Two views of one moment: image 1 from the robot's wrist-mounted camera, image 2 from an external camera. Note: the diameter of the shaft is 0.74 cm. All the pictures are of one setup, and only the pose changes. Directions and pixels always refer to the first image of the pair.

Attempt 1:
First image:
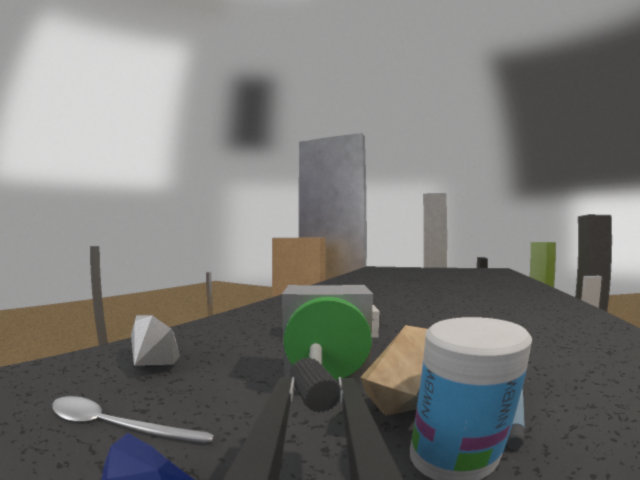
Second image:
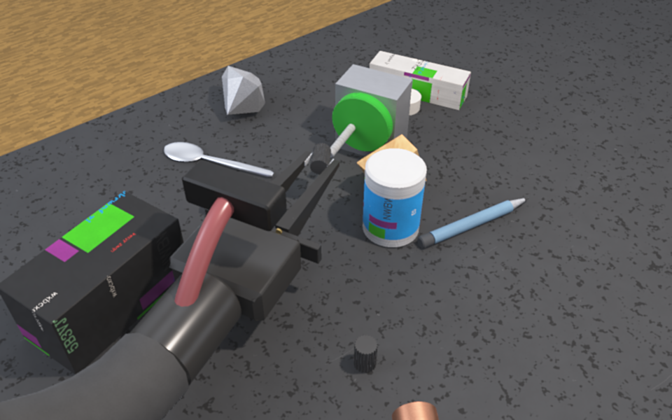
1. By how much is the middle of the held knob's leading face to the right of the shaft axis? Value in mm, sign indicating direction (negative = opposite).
-4.5
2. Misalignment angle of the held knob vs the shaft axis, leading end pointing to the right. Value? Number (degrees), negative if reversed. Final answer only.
-21
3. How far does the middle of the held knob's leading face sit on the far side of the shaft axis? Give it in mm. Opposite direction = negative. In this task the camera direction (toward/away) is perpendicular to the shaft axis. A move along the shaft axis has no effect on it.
-8.3
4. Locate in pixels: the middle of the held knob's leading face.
(305, 372)
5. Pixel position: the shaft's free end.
(314, 381)

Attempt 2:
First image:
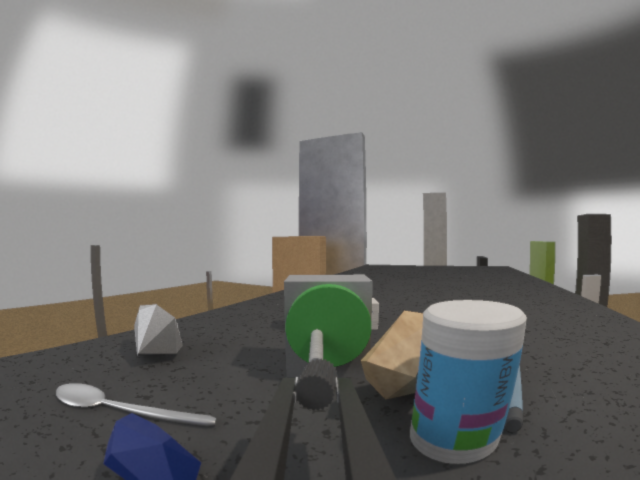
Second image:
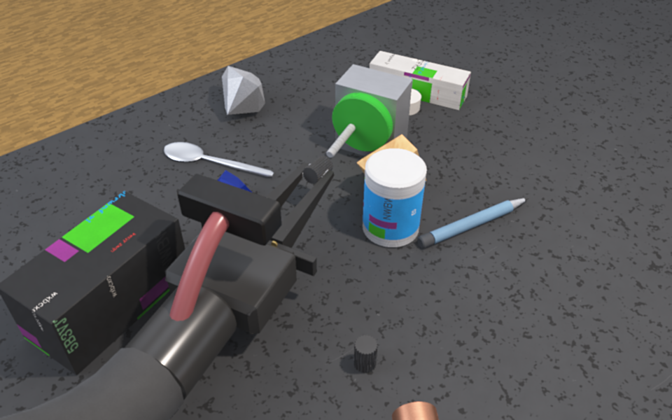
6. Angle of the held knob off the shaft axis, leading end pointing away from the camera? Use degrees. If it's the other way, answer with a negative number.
7
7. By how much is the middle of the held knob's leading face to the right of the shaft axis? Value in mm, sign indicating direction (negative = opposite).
2.2
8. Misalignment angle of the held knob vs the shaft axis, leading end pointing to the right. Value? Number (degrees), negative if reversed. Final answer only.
6
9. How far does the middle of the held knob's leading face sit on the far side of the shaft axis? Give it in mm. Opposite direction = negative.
0.2
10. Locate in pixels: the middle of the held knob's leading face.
(320, 374)
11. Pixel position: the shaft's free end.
(316, 363)

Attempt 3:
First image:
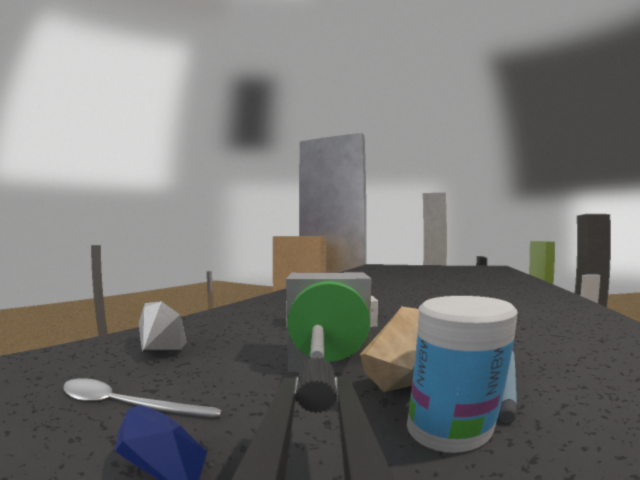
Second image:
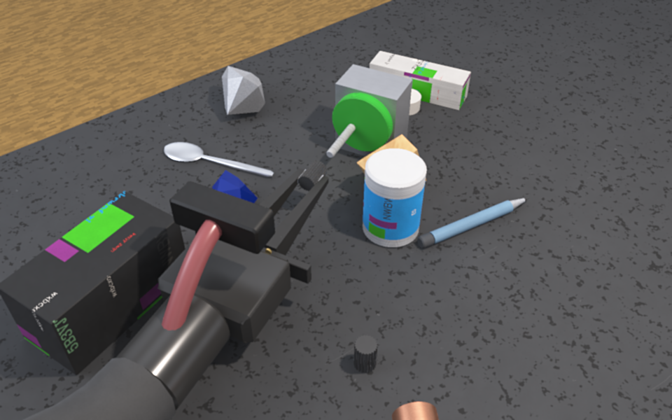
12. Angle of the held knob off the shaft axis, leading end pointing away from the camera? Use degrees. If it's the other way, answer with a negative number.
0
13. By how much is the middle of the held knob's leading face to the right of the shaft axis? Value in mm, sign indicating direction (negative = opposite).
0.0
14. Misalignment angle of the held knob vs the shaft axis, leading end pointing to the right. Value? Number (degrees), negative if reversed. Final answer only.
0
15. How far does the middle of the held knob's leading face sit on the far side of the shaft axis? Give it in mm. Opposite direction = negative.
0.0
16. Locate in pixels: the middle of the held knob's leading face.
(316, 372)
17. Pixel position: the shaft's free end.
(317, 355)

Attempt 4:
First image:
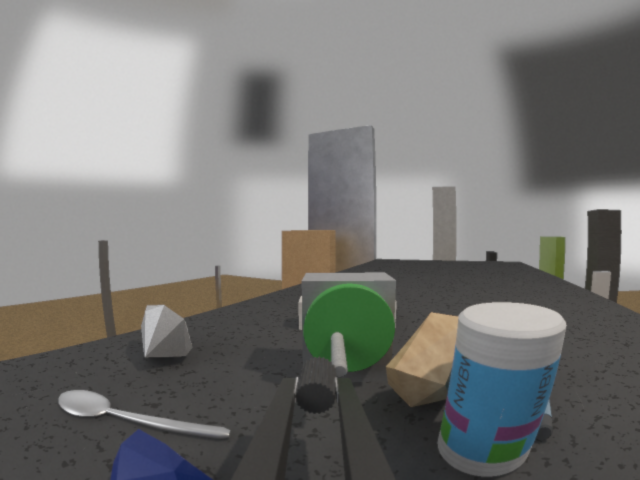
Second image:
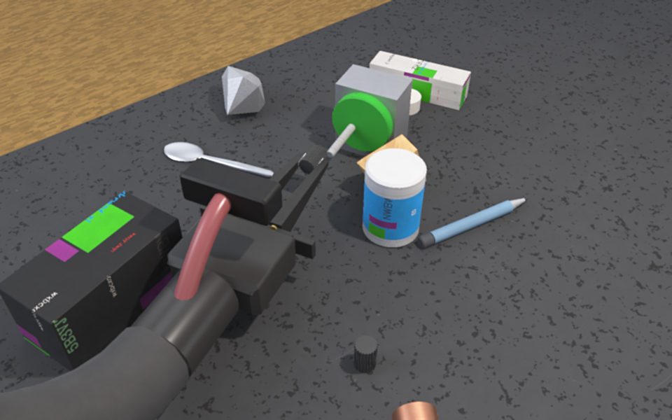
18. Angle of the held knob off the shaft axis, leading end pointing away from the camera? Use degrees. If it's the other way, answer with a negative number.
-1
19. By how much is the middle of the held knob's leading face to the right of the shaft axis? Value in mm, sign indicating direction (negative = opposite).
-9.8
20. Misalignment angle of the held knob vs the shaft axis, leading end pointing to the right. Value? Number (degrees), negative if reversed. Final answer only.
2
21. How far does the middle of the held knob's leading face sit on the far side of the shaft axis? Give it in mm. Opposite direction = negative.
-0.3
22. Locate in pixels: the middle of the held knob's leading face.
(318, 371)
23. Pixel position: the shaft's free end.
(339, 371)
